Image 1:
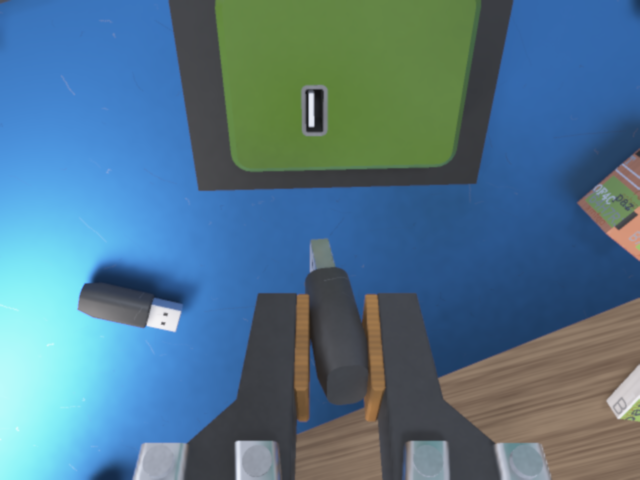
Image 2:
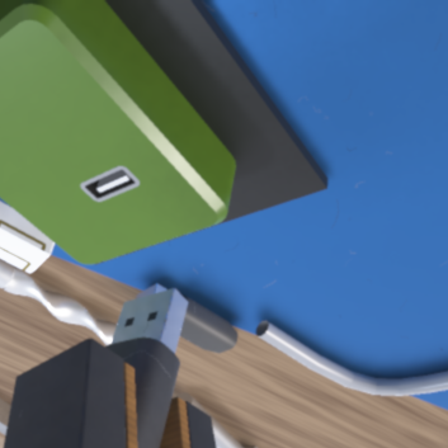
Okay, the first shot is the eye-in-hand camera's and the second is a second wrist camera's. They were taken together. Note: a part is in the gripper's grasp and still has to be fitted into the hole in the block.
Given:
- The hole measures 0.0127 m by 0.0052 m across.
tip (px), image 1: [318, 258]
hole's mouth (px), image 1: [314, 111]
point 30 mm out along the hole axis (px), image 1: [320, 156]
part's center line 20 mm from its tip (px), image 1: [331, 315]
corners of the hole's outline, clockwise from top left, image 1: [305, 89], [323, 88], [323, 132], [305, 132]
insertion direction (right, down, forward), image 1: [-0.05, -0.57, 0.82]
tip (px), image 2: [155, 301]
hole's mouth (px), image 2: [109, 184]
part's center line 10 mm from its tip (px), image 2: [142, 346]
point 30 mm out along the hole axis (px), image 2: [77, 287]
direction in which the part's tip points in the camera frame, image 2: [0.28, -0.78, 0.56]
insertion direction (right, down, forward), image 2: [0.24, -0.83, 0.50]
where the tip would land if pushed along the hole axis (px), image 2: [190, 152]
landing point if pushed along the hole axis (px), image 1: [312, 184]
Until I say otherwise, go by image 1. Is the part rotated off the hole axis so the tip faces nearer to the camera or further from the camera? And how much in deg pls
1.5° nearer
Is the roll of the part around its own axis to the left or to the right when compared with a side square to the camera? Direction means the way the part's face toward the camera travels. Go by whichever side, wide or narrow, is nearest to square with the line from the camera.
right
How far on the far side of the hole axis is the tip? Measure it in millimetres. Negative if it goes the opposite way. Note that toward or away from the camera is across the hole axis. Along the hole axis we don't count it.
23.0
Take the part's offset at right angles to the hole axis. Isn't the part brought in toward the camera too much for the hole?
No
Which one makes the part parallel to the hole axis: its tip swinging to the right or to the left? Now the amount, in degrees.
4.7° right
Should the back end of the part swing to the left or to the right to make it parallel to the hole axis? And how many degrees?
4.7° left
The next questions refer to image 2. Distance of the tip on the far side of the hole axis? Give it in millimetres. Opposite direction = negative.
-17.0
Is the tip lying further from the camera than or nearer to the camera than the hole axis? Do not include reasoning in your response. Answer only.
nearer
